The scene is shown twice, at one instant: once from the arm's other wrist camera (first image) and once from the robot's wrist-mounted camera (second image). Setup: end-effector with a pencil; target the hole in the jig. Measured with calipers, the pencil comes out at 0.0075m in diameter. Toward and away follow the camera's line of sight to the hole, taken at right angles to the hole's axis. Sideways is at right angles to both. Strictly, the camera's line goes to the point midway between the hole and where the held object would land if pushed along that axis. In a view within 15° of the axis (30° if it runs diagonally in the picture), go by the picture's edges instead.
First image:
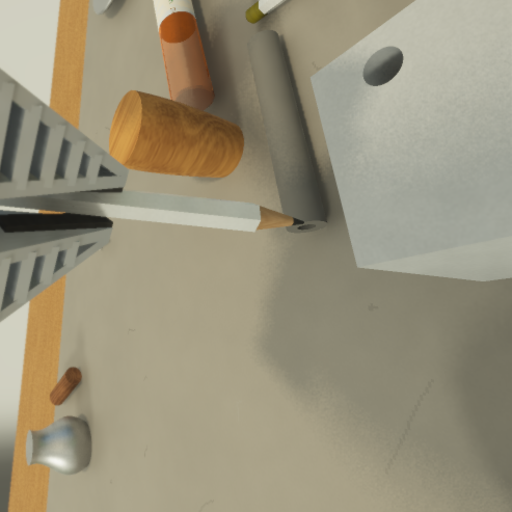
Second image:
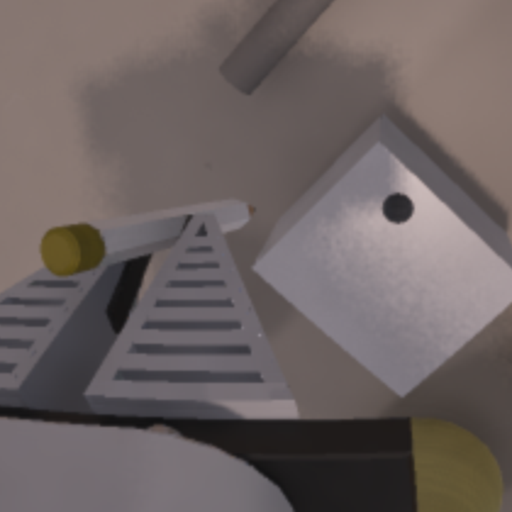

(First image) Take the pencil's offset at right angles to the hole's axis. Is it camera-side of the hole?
No.
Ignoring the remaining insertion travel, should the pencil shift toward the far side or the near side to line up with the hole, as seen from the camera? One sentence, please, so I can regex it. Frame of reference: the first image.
It should shift toward the near side.
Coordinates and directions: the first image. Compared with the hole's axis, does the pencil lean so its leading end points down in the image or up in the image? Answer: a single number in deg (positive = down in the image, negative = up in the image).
-6
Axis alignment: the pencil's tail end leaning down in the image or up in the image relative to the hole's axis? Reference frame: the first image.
down
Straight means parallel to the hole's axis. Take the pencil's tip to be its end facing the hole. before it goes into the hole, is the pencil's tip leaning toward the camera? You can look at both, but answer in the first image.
yes
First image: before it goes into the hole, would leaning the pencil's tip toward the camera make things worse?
yes
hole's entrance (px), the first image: (382, 66)
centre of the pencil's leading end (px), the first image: (303, 222)
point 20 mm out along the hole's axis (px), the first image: (311, 41)
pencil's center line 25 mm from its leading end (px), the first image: (204, 212)
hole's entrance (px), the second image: (398, 208)
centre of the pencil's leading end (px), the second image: (254, 209)
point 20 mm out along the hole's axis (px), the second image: (397, 233)
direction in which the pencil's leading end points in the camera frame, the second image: [0.15, 0.02, 0.99]
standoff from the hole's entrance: 0.2 mm
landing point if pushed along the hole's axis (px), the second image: (254, 209)
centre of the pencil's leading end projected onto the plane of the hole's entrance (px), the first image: (303, 222)
